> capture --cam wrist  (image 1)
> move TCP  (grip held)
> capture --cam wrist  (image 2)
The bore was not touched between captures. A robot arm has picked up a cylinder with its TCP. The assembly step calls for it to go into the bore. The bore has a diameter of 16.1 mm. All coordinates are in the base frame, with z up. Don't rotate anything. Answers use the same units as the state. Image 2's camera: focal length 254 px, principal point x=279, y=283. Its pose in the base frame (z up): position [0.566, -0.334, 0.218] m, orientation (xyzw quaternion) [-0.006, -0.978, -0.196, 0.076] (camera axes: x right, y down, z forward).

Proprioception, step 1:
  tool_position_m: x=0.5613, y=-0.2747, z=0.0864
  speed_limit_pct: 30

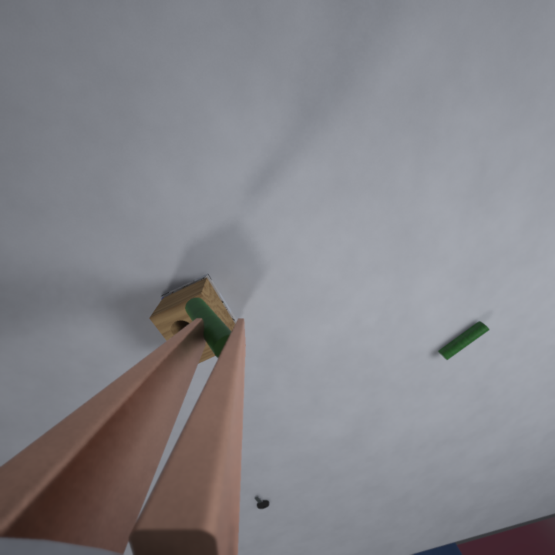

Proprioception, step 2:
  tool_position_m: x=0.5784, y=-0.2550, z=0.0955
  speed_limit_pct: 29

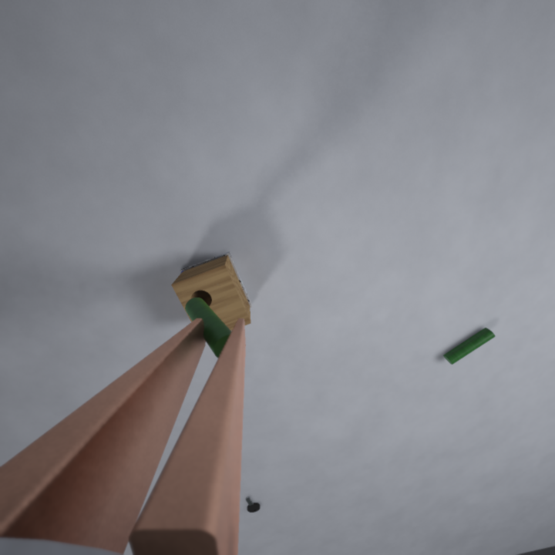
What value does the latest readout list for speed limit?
29%

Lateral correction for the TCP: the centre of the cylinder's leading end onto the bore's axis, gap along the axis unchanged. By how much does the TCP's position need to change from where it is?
x=0.0001, y=0.0043, z=0.0003

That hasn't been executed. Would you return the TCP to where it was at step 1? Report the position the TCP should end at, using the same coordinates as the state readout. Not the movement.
x=0.5613, y=-0.2747, z=0.0864
